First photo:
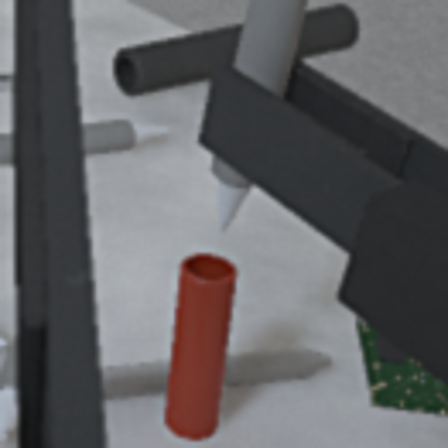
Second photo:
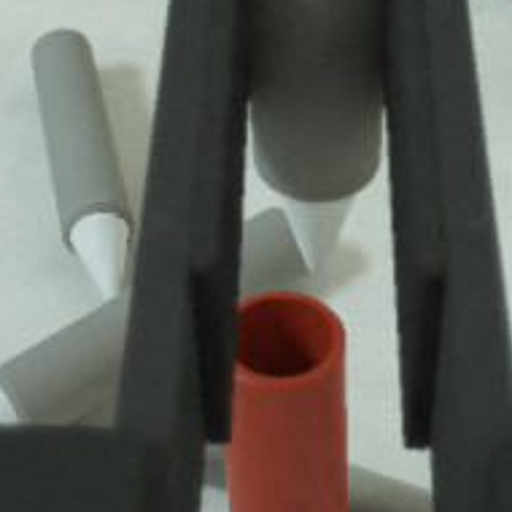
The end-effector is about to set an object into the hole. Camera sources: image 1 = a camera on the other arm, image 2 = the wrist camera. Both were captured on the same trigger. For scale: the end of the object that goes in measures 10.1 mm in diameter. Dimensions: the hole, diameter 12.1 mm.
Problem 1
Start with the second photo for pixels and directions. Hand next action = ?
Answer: Tilt the object's top 7° away from the camera, pivoting on its tip. Shift the object 4.2 mm left. Then guide it straight in.
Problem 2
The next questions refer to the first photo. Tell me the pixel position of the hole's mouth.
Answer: (208, 267)
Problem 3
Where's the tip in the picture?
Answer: (222, 228)
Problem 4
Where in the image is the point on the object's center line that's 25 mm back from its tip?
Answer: (242, 148)
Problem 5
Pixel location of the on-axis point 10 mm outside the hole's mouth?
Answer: (212, 234)
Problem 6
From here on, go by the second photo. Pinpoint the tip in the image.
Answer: (316, 265)
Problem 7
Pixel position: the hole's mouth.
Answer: (280, 336)
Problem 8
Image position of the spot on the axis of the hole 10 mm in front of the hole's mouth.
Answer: (277, 272)
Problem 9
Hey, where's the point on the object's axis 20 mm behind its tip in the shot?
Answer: (316, 137)
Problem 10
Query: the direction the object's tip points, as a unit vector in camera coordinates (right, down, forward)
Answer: [0.06, 0.75, 0.66]
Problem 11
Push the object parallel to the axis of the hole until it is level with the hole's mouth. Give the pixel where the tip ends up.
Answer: (317, 331)
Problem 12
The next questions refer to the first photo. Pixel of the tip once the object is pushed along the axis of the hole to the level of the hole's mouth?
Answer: (218, 261)
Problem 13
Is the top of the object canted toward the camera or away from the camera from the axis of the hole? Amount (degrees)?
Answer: 4° toward
